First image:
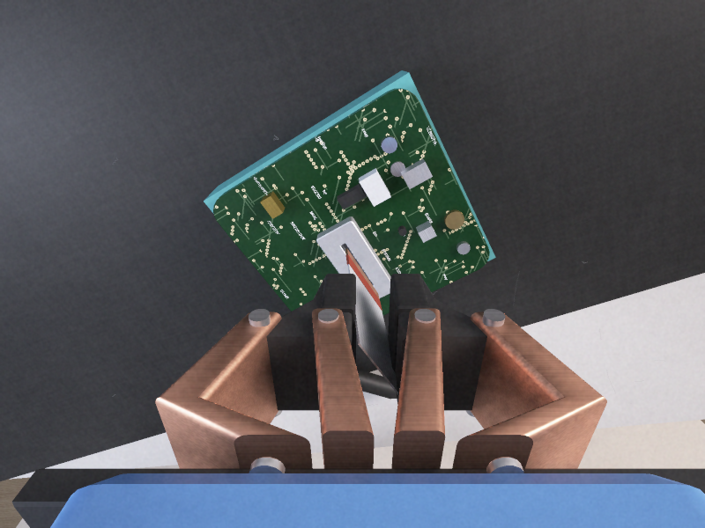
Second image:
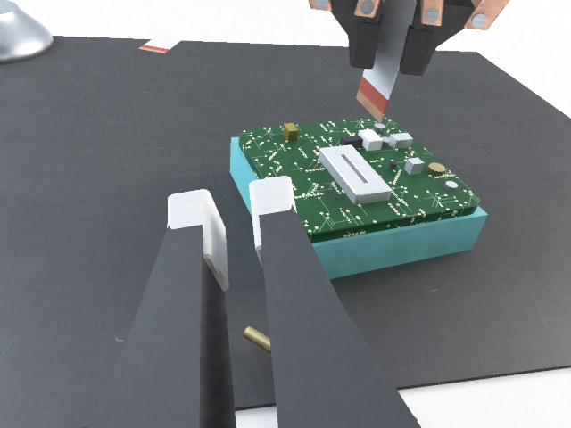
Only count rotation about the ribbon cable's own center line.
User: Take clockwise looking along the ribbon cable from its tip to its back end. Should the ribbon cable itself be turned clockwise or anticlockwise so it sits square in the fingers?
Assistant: anticlockwise
